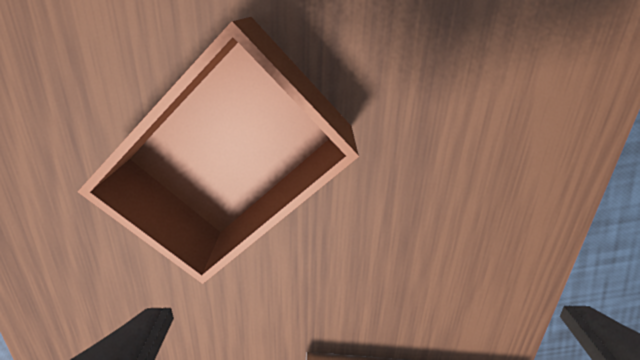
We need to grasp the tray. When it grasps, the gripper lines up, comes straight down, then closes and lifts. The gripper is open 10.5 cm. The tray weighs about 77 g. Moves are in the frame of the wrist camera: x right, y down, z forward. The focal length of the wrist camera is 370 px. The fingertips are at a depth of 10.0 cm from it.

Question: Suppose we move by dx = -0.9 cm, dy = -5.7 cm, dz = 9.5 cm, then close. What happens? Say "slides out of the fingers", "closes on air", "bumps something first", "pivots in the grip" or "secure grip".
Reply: secure grip
